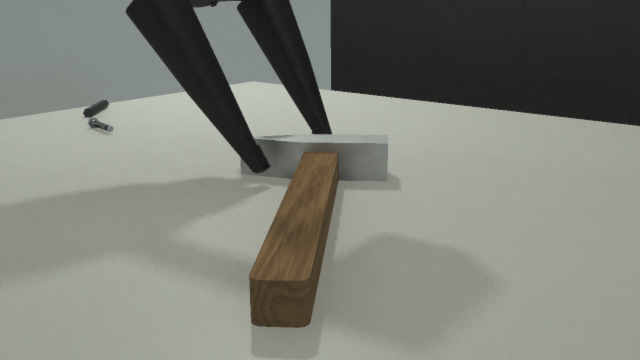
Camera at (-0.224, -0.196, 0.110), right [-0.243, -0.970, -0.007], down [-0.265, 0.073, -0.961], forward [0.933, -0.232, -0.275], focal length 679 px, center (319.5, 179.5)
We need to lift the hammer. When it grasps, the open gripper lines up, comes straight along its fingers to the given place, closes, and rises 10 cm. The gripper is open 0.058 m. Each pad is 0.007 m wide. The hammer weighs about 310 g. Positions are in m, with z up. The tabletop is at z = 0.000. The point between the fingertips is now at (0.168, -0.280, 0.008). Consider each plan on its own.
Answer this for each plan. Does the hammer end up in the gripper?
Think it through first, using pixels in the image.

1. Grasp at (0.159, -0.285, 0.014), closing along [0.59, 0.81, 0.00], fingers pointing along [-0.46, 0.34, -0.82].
Open fingertips: (265, 148) and (355, 156)
Their height above the table: 0.014 m
Way in: a finger hits the hammer at (363, 140).
Answer: No

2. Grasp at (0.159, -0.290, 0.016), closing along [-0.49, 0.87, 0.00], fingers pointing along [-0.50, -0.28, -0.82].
Open fingertips: (279, 157) and (350, 141)
Their height above the table: 0.016 m
Way in: clear.
The fingers overlap it by 0.011 m from their tips.
Width at the pads: 0.035 m
Once gripped, the pads press on it about 5° from head-on.
Weight: about 310 g
Center of mass: (325, 162)
The pads can hold that.
Answer: Yes

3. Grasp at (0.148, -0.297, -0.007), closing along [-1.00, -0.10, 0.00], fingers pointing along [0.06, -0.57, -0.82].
Open fingertips: (317, 178) and (352, 205)
Their height above the table: -0.007 m
Way in: a finger hits the hammer at (317, 167).
Answer: No
